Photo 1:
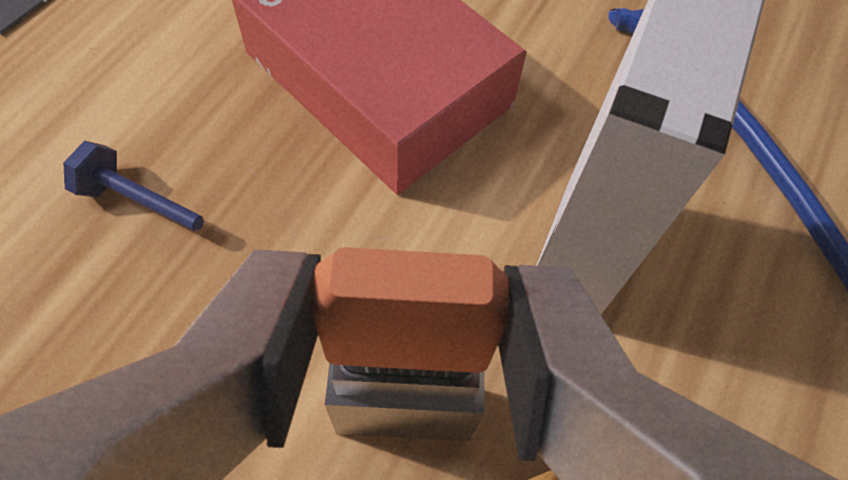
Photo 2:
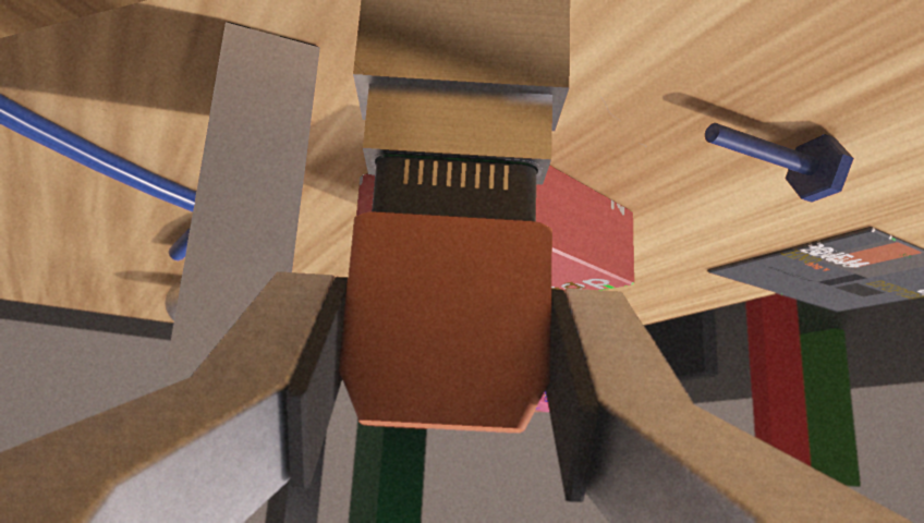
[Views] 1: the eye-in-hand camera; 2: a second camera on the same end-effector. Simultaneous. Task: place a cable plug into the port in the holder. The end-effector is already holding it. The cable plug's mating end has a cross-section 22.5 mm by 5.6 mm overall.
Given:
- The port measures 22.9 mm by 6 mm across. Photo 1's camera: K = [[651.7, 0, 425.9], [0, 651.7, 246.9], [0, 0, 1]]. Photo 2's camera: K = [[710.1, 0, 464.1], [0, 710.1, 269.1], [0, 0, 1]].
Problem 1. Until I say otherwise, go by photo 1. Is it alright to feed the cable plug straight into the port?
Yes. It's lined up and straight, so push it straight in.
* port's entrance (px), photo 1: x=407, y=360
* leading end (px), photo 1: x=407, y=359
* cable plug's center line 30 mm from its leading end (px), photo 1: x=411, y=292
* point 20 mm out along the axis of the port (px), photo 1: x=409, y=319
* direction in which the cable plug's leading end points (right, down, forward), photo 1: [-0.04, 0.45, 0.89]
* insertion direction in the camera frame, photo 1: [-0.04, 0.45, 0.89]
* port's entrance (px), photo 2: x=456, y=167
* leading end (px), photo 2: x=456, y=168
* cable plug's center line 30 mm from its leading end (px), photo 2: x=444, y=382
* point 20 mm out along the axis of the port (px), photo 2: x=448, y=305
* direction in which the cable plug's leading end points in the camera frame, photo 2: [0.05, -0.96, 0.29]
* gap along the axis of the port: 0.2 mm
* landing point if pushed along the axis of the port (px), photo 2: x=456, y=167
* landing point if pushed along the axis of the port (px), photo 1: x=407, y=360
